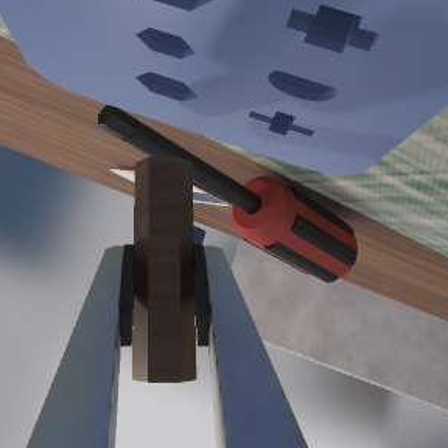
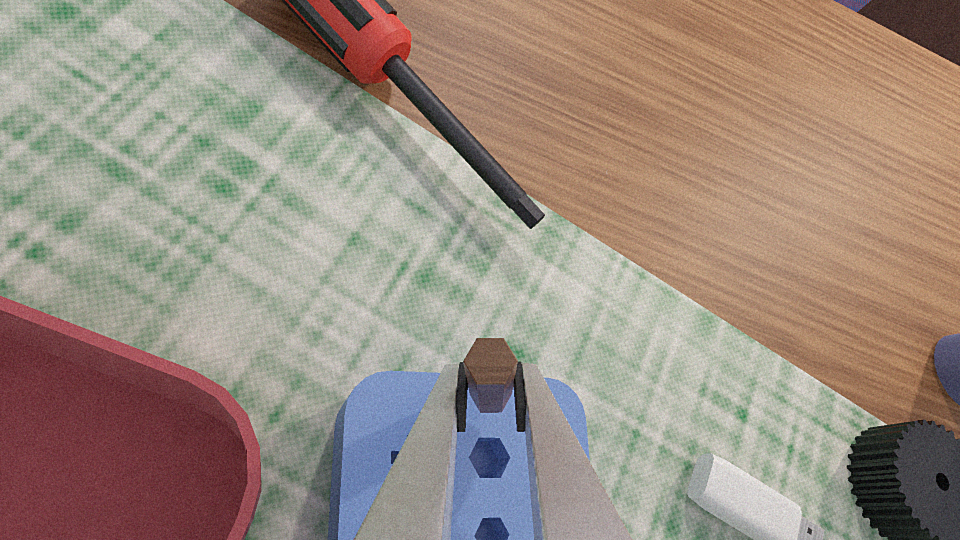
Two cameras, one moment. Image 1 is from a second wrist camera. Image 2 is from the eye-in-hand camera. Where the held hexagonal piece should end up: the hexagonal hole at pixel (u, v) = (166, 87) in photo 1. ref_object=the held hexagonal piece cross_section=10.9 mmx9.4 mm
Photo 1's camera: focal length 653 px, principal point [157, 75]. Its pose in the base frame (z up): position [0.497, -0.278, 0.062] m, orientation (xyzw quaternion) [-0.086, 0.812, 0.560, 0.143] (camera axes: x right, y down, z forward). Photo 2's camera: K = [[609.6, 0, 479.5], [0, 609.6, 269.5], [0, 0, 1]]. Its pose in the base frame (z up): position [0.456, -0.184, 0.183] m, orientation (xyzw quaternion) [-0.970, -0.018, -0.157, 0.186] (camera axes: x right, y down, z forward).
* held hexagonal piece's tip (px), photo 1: [163, 162]
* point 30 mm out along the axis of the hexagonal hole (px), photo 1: [104, 255]
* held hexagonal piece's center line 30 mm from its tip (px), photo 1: [164, 332]
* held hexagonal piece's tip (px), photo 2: [490, 394]
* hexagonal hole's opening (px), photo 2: [489, 457]
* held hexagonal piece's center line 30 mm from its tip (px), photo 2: [490, 368]
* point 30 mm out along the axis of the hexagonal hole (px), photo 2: [534, 445]
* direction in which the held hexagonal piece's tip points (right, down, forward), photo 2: [0.02, 0.37, 0.93]
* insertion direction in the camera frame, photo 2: [-0.31, 0.36, 0.88]
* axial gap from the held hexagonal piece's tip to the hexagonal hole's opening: 9 mm
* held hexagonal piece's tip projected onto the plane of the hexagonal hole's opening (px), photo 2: [479, 400]
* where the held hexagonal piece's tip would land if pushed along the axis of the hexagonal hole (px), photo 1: [179, 117]
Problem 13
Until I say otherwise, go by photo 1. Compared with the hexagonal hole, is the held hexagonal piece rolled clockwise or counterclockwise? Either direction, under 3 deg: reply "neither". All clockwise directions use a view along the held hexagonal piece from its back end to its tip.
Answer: neither
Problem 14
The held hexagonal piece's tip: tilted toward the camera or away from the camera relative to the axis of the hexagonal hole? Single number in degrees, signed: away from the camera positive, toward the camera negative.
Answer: 2
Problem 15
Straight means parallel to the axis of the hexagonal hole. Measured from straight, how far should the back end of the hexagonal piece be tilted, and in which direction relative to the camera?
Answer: 2°, away from the camera
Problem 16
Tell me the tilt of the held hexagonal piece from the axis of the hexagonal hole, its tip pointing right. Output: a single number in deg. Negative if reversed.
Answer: -19
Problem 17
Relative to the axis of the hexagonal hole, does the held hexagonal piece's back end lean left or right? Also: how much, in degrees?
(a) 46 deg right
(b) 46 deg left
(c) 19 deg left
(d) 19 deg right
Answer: d
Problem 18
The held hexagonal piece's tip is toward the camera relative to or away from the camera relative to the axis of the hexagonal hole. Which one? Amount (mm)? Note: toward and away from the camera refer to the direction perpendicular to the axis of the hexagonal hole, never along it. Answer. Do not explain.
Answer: away, 14 mm
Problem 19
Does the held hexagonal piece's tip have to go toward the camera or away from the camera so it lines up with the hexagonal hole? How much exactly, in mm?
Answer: toward, 14 mm
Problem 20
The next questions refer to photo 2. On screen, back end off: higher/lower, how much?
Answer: Higher, 7°
